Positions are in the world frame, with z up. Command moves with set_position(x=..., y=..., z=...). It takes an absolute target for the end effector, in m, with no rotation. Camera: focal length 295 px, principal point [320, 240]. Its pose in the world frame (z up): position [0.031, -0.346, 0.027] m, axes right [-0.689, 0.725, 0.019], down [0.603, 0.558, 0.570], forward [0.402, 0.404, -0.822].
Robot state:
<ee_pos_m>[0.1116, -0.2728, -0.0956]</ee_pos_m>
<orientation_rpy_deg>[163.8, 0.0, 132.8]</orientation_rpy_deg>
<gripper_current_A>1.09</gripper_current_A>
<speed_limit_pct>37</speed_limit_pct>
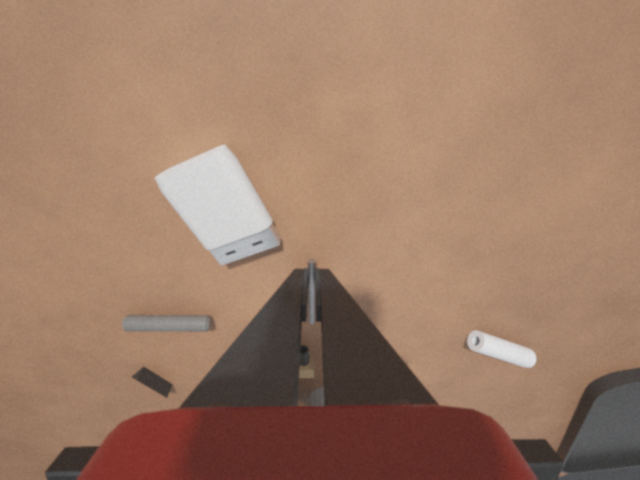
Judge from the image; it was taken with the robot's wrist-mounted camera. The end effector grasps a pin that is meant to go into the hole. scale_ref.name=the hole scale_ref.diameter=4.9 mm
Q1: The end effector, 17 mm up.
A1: set_position(x=0.1116, y=-0.2728, z=-0.0786)
